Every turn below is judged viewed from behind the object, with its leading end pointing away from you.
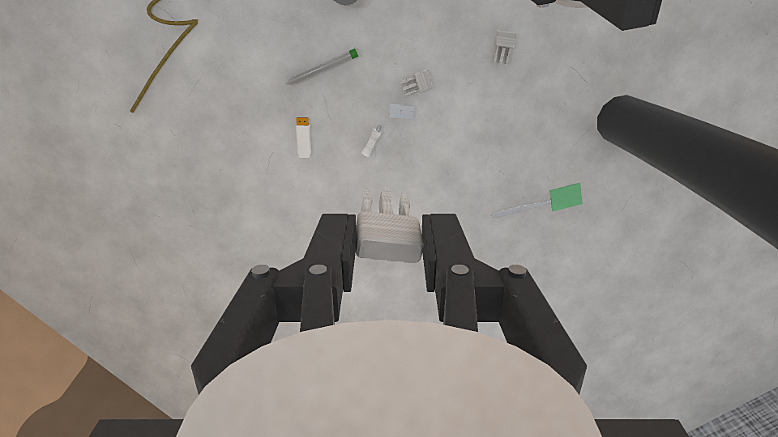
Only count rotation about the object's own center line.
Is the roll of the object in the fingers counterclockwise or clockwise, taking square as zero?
clockwise
